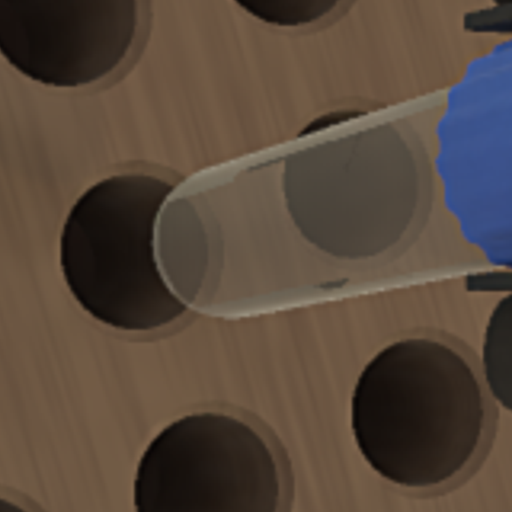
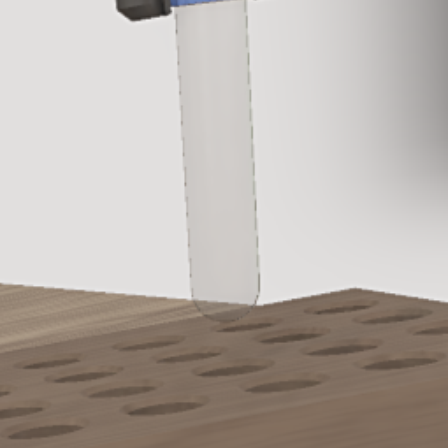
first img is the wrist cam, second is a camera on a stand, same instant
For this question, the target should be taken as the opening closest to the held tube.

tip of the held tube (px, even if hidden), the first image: (200, 249)
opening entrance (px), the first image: (139, 251)
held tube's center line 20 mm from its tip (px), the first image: (326, 216)
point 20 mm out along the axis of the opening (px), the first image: (252, 234)
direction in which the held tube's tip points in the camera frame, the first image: [-0.48, 0.07, 0.87]
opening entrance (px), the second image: (232, 367)
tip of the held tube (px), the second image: (227, 321)
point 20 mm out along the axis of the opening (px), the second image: (219, 236)
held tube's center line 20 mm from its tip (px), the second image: (220, 186)
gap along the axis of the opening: 7 mm
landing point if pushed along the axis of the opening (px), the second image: (231, 369)
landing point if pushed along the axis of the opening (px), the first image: (161, 255)

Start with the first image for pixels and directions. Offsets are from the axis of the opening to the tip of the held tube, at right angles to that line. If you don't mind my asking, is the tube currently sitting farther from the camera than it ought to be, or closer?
farther

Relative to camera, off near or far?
Far

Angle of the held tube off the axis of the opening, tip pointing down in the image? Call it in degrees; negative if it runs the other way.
+3

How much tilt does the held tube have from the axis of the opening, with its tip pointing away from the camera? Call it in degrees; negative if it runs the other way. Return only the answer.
-1
